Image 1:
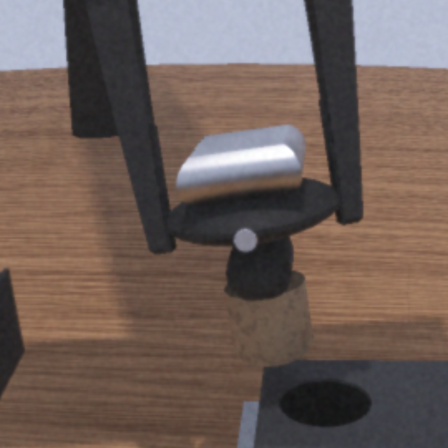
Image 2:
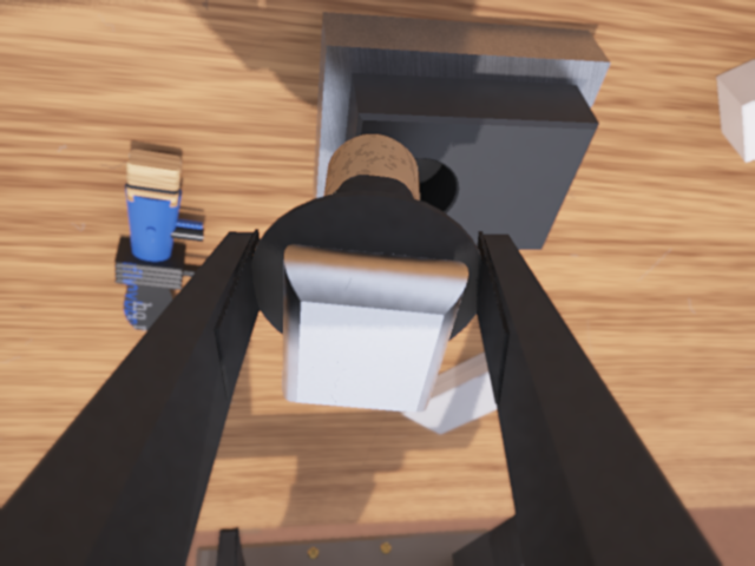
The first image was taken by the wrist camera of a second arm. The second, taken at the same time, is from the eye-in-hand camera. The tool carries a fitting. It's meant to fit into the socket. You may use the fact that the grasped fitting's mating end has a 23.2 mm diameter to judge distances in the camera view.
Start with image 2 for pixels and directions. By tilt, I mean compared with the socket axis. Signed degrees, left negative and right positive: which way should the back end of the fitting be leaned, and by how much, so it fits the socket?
+7°
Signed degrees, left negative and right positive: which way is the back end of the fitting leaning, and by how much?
-7°
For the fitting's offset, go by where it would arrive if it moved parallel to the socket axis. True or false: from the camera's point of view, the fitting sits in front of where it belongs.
True
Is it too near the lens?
Yes
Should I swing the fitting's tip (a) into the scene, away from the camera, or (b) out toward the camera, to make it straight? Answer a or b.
b
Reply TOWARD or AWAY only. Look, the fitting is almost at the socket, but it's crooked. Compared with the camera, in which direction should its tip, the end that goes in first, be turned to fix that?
TOWARD
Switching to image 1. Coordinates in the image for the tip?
(275, 351)
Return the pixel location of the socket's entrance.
(325, 401)
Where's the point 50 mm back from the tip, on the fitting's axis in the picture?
(248, 185)
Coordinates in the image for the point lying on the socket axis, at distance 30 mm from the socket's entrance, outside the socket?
(326, 304)
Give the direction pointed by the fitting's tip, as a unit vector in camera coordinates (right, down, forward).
[0.13, 0.91, 0.40]
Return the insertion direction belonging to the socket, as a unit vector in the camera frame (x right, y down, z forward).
[-0.01, 0.89, 0.46]
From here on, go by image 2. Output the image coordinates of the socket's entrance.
(414, 194)
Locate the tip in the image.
(372, 168)
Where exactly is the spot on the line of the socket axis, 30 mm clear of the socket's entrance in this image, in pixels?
(431, 271)
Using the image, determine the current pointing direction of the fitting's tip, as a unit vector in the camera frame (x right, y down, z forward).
[0.02, -0.70, 0.71]
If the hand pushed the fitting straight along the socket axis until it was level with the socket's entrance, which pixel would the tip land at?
(369, 150)
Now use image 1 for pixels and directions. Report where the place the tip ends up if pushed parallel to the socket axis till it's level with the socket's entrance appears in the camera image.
(275, 374)
